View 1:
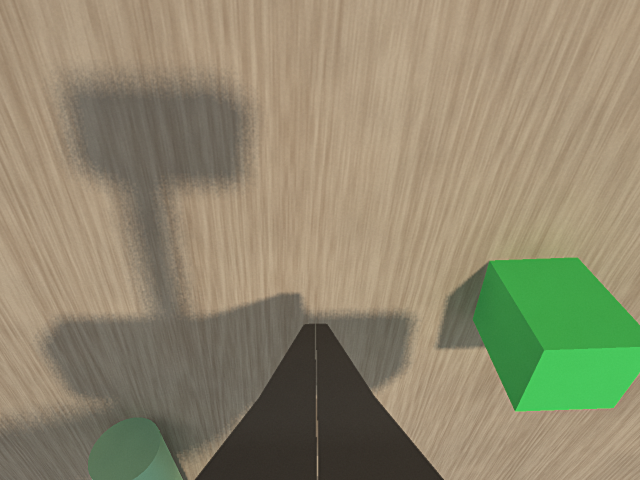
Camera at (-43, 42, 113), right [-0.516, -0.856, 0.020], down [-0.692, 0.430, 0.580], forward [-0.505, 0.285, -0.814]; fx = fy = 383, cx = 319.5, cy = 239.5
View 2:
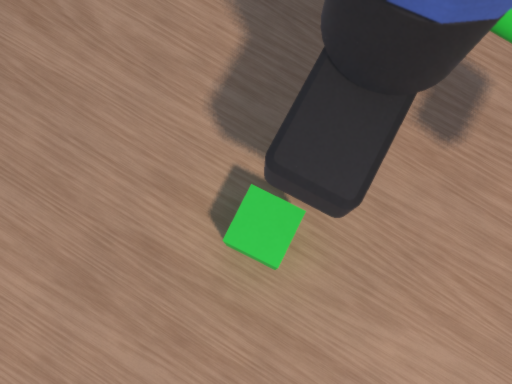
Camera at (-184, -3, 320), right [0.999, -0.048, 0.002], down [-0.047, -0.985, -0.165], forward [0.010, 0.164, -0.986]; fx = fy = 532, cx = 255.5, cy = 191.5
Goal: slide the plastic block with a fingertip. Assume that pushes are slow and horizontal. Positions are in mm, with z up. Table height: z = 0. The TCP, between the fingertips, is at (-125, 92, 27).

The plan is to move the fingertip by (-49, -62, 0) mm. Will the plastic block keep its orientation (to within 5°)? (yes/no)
yes

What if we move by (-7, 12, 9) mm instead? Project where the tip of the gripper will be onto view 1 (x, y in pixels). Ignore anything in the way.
(296, 373)

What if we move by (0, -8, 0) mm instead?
(337, 317)

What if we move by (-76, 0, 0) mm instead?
(407, 429)
